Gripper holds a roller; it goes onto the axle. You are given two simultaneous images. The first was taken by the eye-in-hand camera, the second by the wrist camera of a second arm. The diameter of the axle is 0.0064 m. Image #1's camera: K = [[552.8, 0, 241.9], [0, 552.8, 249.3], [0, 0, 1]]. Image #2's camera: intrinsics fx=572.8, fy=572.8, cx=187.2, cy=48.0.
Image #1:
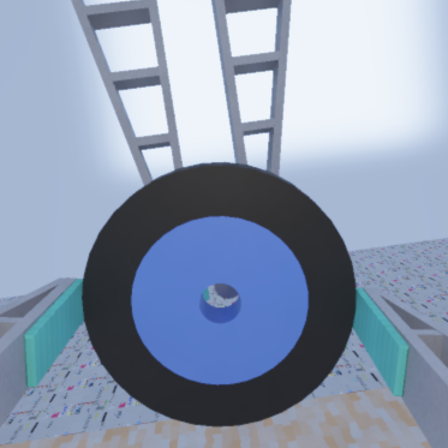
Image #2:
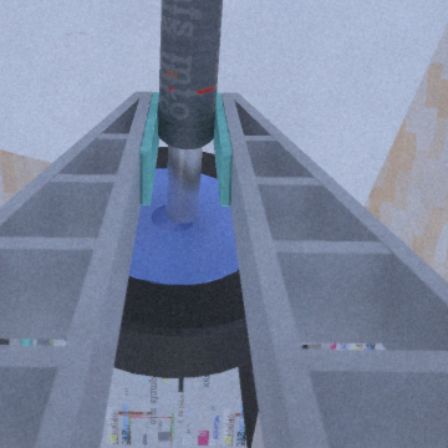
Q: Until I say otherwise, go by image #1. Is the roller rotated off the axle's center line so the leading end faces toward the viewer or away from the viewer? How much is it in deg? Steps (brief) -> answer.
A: If it were straight, the roller would be seen about 18° from end-on
It's seen about 17° from end-on
Its back end leans 18 - 17 = 1° toward the viewer, so its leading end points away from the viewer
Answer: Away, 1°

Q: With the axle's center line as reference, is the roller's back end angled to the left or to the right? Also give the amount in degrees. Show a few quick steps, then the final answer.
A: Leading end at [220, 289]
10 mm back along its center line: [220, 304]
If it were straight, that would be at [222, 304]
The difference has a component of 2.4 px to the left
At about 5.01 px/mm, that's 2.4 / 5.01 = 0.5 mm
Its back end leans asin(0.5 / 10) = 3° that way, so its leading end points to the right
Answer: Left, 3°

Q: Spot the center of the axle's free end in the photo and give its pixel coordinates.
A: [228, 284]

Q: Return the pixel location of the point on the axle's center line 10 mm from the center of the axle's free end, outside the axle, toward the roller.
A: [231, 299]

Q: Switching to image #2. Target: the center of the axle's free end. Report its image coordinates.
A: [182, 212]

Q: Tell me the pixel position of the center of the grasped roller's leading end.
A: [172, 218]

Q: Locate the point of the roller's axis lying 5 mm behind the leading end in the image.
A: [170, 238]

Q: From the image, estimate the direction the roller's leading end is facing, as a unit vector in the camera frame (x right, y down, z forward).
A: [0.09, -0.93, -0.36]

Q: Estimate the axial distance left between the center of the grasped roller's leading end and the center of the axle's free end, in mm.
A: 1.5 mm

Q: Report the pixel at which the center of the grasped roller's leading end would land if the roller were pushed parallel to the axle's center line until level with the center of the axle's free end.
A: [172, 211]

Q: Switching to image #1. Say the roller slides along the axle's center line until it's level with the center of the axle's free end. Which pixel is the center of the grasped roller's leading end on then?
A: [220, 287]

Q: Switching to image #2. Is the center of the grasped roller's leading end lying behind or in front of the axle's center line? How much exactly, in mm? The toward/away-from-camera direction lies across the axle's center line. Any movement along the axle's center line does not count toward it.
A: Behind, 0.2 mm

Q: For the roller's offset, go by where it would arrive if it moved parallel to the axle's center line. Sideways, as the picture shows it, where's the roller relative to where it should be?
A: Too far left
